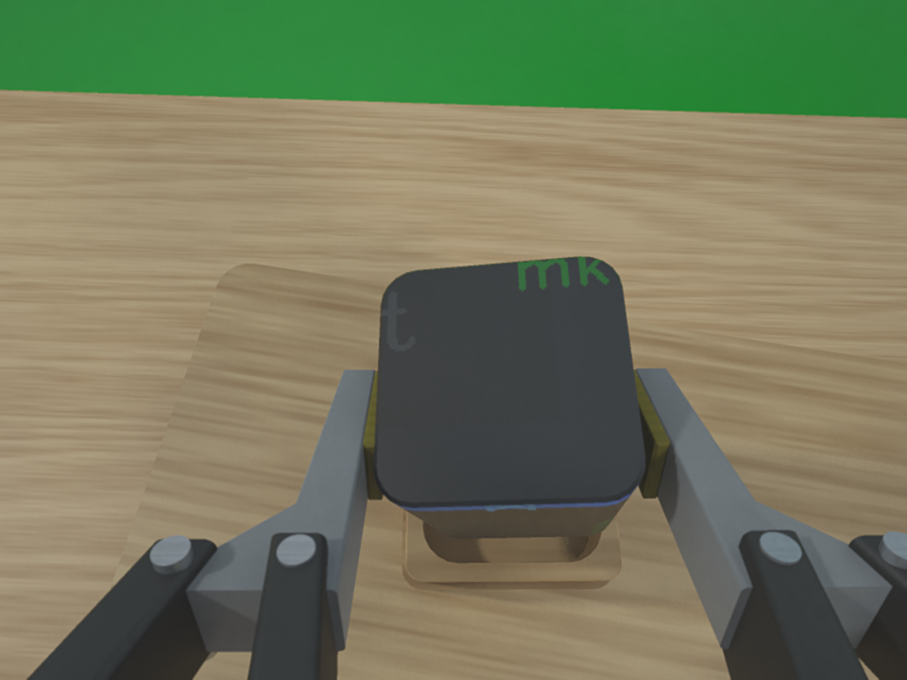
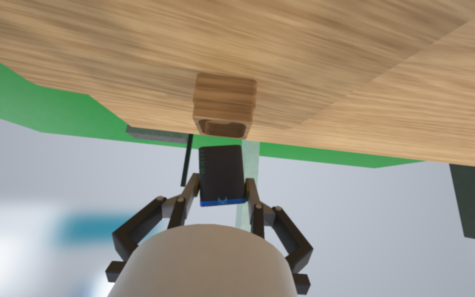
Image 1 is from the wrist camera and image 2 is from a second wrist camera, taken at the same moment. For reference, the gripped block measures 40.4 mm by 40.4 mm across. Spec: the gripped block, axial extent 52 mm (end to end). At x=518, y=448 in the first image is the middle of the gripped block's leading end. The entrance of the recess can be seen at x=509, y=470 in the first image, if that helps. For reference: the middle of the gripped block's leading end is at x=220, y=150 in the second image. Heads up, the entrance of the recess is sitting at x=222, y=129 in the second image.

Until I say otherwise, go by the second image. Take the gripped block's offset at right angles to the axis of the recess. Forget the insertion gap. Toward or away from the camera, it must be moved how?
Toward the camera
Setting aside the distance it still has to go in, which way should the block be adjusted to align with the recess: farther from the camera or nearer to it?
Nearer
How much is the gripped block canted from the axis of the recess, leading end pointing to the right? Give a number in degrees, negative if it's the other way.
-9
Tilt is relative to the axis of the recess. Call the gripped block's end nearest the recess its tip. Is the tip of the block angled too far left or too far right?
Too far left
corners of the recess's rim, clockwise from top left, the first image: x=423, y=388, x=588, y=387, x=605, y=562, x=422, y=563
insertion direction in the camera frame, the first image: [0.00, 0.38, 0.93]
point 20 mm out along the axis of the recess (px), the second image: x=220, y=148
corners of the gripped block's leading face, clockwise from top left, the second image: x=198, y=146, x=241, y=144, x=238, y=152, x=203, y=154
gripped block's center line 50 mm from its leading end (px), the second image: x=223, y=201
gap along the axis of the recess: 21.5 mm
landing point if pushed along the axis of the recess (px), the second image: x=222, y=130
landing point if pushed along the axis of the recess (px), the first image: x=509, y=465
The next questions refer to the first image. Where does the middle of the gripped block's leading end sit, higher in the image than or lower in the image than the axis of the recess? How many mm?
higher, 1.4 mm
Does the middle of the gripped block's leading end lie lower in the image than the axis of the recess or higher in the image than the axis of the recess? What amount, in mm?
higher, 1.4 mm
